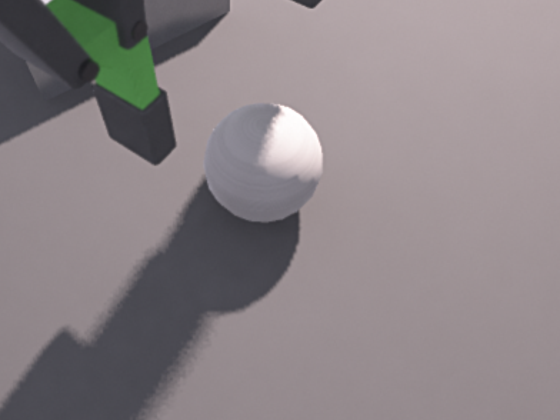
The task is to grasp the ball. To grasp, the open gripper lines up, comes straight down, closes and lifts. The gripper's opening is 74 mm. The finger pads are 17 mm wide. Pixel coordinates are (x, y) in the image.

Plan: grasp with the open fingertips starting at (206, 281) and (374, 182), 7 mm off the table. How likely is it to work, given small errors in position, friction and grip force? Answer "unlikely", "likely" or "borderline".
borderline
